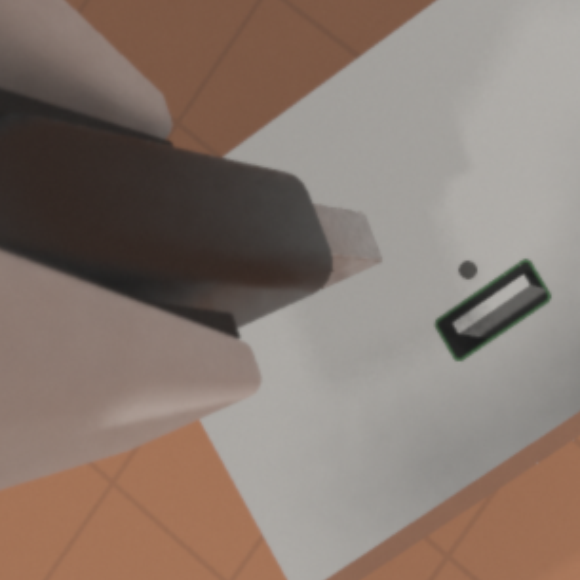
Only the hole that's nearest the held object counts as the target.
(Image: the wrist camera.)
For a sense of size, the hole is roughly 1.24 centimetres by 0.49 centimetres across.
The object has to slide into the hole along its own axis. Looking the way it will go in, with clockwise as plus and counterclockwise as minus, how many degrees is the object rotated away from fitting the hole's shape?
+10°

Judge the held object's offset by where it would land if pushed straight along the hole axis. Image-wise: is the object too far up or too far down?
Too far up

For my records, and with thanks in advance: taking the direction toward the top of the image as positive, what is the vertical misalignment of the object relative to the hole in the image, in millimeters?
+1 mm

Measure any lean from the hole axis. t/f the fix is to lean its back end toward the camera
false

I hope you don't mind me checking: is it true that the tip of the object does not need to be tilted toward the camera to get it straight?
No

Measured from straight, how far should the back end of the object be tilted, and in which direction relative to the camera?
3°, away from the camera

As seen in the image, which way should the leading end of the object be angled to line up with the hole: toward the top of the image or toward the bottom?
bottom
